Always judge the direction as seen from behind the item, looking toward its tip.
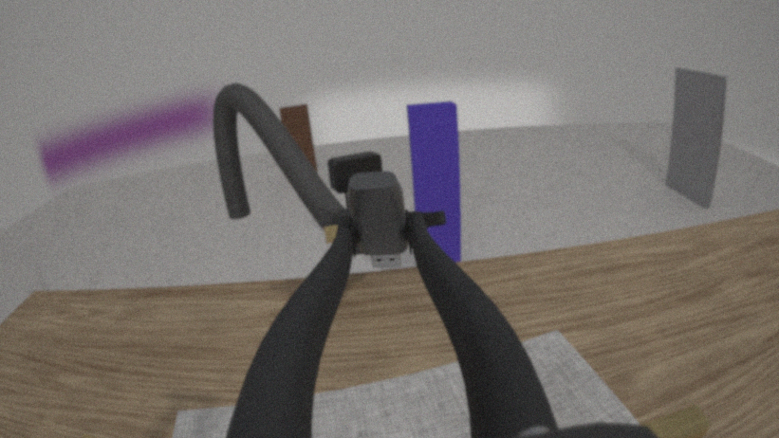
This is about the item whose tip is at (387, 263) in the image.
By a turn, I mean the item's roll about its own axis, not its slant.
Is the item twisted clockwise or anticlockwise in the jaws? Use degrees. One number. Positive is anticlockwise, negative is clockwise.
-4.0
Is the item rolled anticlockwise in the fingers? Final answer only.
no
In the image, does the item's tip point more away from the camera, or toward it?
away
